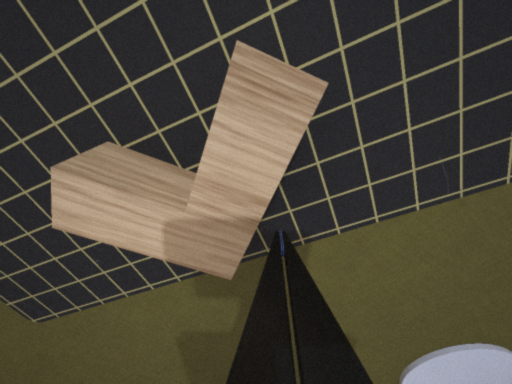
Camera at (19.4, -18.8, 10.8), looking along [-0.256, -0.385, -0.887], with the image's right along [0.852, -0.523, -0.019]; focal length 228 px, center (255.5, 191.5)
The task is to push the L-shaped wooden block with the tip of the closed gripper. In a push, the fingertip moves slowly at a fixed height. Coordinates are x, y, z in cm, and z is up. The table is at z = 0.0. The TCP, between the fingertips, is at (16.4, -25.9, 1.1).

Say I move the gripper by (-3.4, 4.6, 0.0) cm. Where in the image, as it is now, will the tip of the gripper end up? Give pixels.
(174, 196)

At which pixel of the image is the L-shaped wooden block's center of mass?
(200, 182)

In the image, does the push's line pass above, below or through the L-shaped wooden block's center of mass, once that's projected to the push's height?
Below it

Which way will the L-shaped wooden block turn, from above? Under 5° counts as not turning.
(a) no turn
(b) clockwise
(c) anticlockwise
b

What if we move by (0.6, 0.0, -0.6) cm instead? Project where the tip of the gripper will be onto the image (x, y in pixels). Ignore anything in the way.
(289, 221)

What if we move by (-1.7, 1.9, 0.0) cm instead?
(233, 221)
